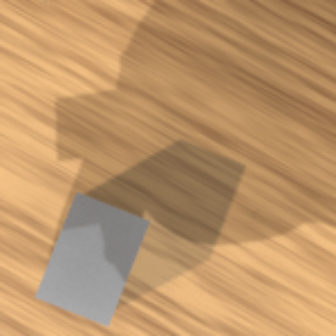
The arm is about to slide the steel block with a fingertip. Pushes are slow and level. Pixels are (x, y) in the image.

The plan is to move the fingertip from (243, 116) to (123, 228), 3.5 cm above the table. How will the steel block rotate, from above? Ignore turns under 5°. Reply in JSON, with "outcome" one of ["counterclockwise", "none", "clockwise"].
{"outcome": "none"}
